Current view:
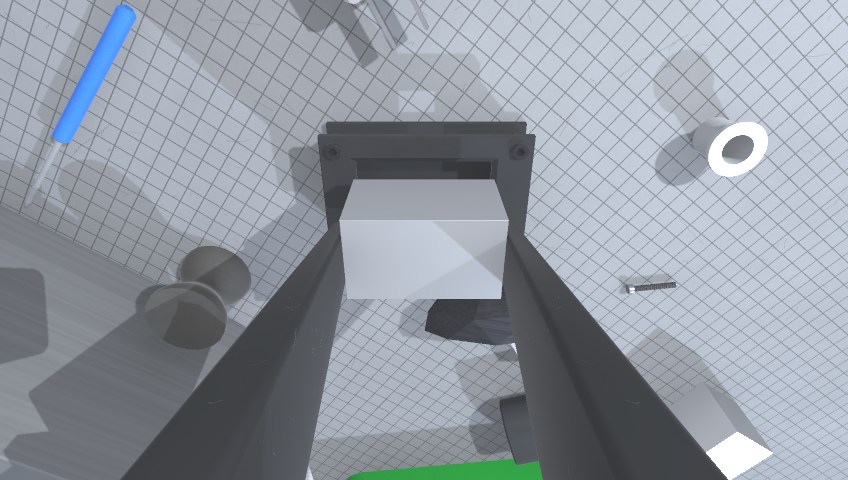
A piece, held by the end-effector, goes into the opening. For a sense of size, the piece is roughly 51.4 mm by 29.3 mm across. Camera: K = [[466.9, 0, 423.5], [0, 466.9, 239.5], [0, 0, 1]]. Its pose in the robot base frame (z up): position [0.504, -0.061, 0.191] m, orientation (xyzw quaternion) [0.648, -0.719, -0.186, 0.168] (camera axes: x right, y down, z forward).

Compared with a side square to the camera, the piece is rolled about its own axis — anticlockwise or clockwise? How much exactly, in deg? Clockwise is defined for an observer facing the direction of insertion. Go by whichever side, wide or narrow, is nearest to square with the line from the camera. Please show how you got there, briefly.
Across its leading end, its midline runs from (356, 215) to (491, 215)
Square to the camera, that would run from (356, 215) to (491, 215)
So it's rolled about 0°
Answer: 0°
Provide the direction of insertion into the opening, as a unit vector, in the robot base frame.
[0.00, 0.00, -1.00]
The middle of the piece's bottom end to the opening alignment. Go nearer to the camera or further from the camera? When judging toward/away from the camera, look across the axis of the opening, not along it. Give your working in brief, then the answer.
Leading end at (423, 215), opening at (423, 199)
Gap along the axis ≈ 10.2 mm
Pushed straight in, it lands at (423, 204)
Its miss has a component of 4.8 px further from the camera
Scale that way ≈ 2.29 px/mm
Offset = 4.8 / 2.29 = 2.1 mm
Answer: nearer
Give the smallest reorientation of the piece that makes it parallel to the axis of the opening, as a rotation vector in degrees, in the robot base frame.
[0, 0, 0]
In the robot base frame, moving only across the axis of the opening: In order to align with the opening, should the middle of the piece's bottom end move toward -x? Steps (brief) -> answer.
Move to the right ≈ 0.0 mm, along [-0.10, -0.99, 0.00]
Move further from the camera ≈ -2.1 mm, along [-0.99, 0.10, 0.00]
x: 0.0 × -0.1 + -2.1 × -0.99 = 2.1 mm
Answer: no
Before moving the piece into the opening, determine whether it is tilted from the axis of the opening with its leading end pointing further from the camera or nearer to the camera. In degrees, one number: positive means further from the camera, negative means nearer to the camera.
0
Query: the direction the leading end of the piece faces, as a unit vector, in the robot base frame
[0.00, 0.00, -1.00]
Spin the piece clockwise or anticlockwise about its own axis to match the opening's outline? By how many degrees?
0°
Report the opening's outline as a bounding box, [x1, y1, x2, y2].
[355, 163, 492, 233]
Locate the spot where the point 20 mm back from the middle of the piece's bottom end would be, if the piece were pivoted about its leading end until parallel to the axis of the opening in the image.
(423, 241)
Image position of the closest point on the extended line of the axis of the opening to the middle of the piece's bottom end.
(423, 210)
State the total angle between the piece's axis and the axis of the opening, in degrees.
0
